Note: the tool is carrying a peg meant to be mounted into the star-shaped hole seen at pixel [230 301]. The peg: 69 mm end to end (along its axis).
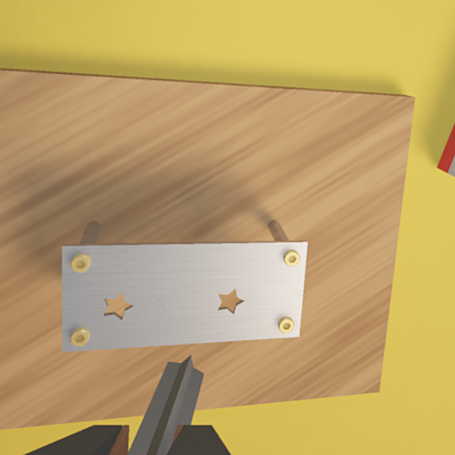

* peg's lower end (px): (184, 372)
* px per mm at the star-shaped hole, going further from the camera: 2.6
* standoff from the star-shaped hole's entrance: 51.1 mm
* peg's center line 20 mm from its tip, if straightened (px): (187, 428)
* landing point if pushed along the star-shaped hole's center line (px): (179, 282)
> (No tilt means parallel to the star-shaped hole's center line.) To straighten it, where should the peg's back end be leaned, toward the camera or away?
It should be leaned away from the camera.
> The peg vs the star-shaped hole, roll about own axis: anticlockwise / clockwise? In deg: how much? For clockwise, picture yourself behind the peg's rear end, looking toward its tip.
0°
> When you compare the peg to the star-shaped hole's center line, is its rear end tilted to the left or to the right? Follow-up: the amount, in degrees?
left, 8°
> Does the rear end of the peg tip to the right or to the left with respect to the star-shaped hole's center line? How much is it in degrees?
left, 8°
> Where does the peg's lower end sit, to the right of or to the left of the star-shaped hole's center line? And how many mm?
left, 15.9 mm
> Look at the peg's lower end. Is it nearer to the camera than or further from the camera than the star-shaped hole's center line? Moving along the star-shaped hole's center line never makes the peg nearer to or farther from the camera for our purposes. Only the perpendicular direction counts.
nearer
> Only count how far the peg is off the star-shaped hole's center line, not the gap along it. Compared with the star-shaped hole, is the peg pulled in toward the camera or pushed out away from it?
Pulled in
